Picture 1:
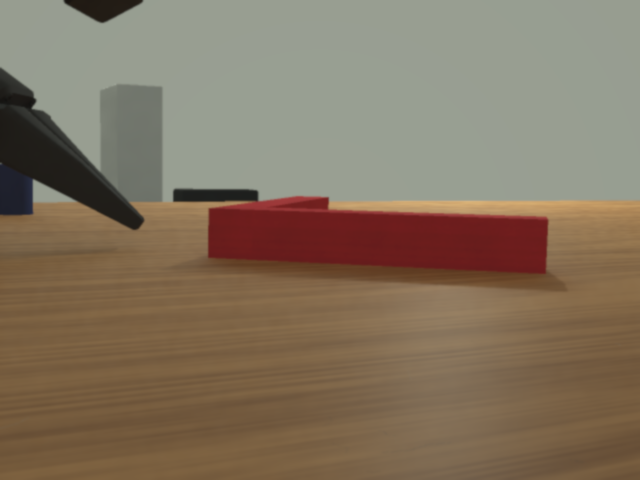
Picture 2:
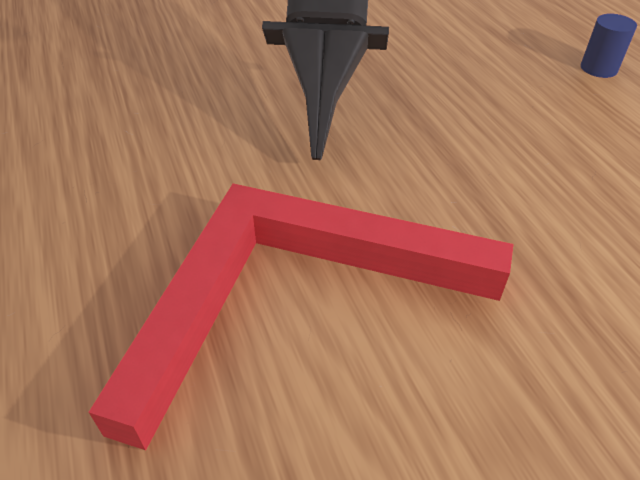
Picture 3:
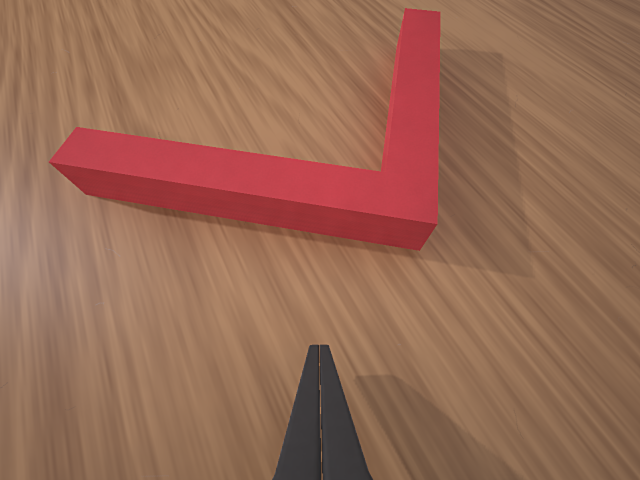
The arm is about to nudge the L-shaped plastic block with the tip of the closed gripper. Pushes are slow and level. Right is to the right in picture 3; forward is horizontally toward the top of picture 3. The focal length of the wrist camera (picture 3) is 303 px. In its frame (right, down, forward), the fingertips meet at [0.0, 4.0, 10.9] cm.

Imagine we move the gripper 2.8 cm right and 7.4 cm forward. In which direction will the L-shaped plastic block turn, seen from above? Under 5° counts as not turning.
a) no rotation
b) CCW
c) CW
b
